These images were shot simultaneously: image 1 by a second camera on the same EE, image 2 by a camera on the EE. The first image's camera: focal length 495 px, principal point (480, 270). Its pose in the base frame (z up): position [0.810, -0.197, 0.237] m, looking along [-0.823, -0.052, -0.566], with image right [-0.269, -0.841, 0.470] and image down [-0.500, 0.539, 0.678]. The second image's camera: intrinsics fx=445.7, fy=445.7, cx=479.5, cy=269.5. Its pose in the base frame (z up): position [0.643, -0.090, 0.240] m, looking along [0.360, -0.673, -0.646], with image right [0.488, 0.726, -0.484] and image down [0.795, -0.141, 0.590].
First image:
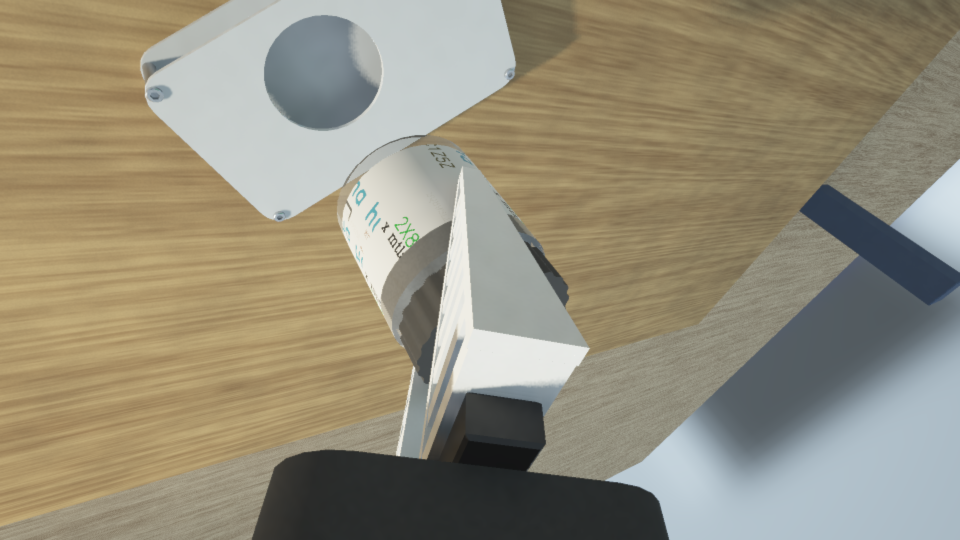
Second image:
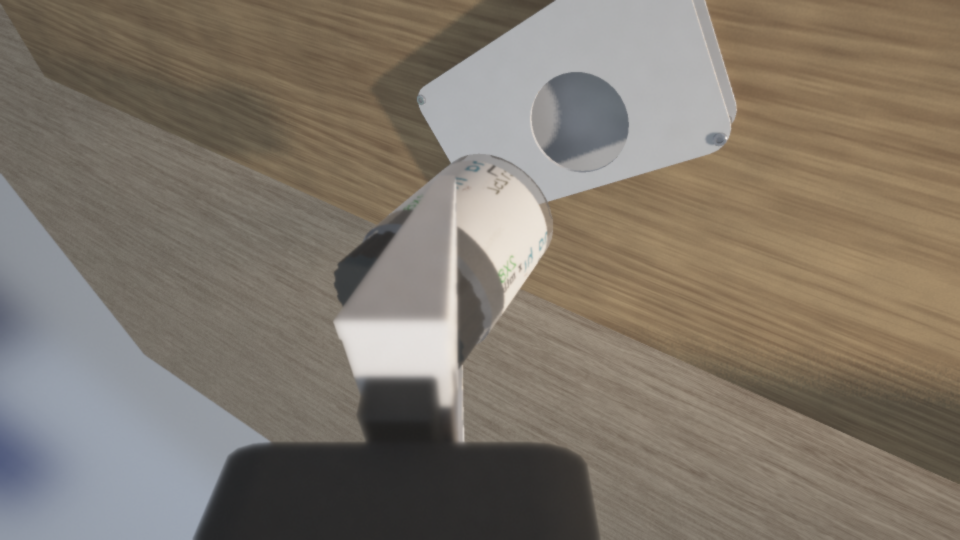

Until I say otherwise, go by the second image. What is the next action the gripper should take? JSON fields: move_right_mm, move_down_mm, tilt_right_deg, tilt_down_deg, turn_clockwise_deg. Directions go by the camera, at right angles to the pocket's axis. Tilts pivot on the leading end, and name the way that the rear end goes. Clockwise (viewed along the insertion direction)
{"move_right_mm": 1.2, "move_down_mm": 0.1, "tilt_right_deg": 0, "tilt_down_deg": 0, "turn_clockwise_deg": 0}
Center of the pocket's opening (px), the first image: (327, 77)
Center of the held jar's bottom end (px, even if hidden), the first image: (406, 195)
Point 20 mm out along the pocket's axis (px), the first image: (341, 99)
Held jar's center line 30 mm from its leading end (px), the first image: (443, 253)
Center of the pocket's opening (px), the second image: (576, 125)
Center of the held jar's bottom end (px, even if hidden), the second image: (495, 211)
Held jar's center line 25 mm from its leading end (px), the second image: (462, 247)
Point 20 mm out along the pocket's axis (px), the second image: (562, 141)
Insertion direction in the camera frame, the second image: [0.48, -0.59, 0.65]
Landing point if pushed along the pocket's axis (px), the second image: (574, 124)
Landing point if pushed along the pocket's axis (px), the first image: (329, 77)
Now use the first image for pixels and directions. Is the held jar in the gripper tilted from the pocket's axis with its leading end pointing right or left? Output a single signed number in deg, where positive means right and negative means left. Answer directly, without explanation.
0
